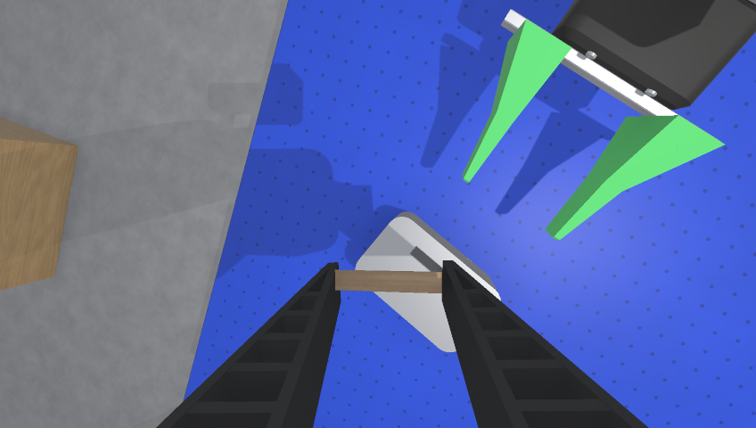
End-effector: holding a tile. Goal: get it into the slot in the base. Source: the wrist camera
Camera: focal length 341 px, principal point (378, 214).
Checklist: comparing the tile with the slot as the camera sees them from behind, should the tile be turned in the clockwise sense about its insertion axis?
Yes
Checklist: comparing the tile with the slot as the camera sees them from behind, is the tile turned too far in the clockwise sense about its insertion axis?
No
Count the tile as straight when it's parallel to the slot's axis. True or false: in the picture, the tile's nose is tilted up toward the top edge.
False
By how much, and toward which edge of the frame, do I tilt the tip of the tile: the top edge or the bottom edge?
15° toward the top edge
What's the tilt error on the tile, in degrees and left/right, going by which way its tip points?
2° right
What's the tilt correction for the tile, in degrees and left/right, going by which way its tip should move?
2° left
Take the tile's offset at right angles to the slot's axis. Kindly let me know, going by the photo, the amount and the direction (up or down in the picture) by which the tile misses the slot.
Up, 4.4 mm
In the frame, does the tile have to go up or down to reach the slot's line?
It has to go down in the frame.
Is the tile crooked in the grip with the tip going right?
Yes
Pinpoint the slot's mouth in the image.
(432, 266)
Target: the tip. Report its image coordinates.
(413, 276)
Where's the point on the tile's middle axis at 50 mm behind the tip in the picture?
(402, 278)
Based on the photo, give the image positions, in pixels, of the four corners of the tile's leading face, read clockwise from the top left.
(384, 270), (443, 271), (443, 283), (384, 281)
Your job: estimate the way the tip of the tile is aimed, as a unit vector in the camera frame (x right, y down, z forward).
[0.19, 0.16, 0.97]
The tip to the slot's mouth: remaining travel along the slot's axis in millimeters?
Hard to tell from nearly end-on: about 37 to 62 mm. A look from the side would help.
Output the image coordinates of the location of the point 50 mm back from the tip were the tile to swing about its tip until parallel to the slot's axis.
(405, 310)
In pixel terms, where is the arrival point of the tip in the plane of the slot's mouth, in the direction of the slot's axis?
(417, 259)
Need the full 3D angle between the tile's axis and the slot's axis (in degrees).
15°
